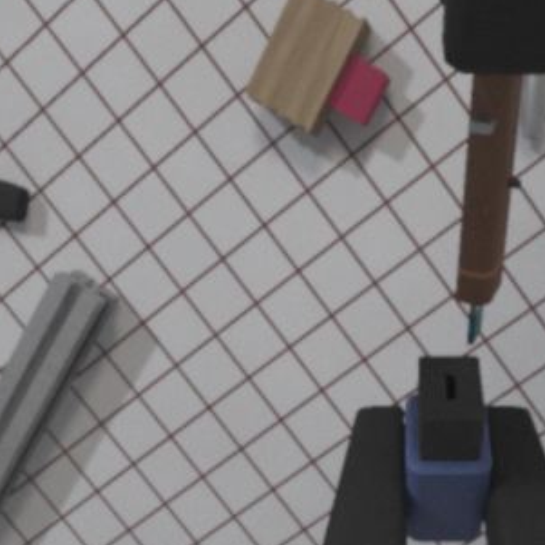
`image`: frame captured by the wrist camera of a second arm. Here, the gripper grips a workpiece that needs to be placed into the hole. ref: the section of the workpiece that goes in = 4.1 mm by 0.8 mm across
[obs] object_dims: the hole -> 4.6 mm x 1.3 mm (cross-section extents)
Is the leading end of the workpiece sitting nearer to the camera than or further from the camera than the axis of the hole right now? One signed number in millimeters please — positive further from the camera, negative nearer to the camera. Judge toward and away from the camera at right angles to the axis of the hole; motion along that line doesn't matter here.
+3.4

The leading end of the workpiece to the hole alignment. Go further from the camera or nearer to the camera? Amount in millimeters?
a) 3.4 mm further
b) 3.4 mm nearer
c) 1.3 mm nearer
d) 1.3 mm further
b

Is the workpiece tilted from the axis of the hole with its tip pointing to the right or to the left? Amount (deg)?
Right, 0.6°

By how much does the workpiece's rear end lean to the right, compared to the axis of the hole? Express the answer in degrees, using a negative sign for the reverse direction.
-0.6

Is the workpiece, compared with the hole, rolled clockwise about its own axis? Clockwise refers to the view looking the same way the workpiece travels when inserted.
Yes

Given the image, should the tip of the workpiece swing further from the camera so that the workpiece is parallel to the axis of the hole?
Yes

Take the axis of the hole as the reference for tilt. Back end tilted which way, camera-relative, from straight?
Away from the camera.

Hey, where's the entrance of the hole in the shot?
[451, 386]

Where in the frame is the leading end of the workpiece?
[474, 336]

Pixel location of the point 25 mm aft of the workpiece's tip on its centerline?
[493, 132]

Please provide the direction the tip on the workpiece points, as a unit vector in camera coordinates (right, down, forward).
[0.00, 0.75, 0.66]

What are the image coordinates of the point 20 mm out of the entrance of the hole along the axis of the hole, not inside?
[462, 252]

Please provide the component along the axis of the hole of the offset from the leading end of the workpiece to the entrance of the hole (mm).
5.4 mm

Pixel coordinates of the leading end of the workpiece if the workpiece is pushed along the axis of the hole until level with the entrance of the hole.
[470, 368]

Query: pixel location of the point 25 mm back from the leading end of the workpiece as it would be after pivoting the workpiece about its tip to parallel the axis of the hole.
[495, 144]
